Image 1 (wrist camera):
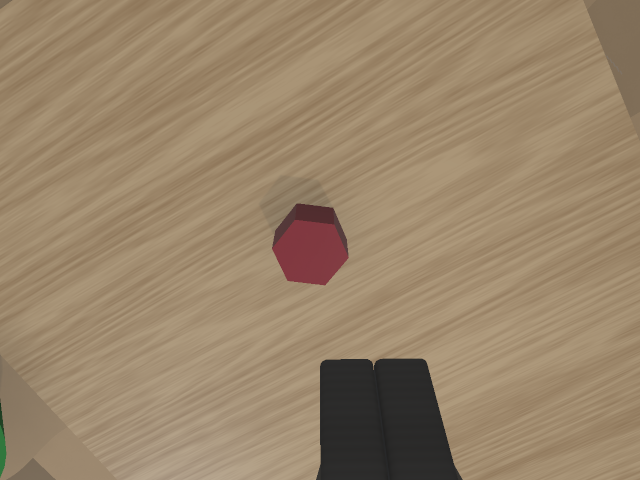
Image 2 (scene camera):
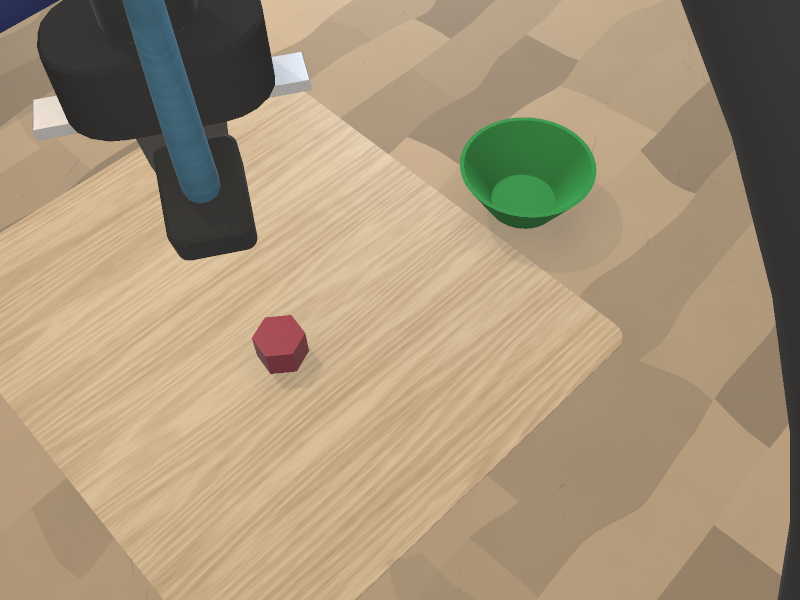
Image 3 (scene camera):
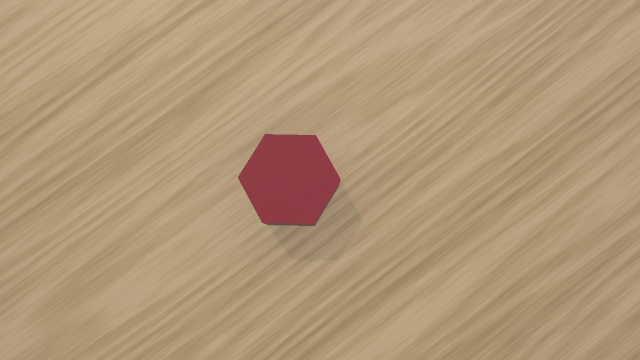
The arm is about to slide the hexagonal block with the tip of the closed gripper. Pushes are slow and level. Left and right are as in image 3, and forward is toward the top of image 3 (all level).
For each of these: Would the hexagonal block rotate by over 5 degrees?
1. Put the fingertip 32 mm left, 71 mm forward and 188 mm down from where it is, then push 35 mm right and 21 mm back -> No
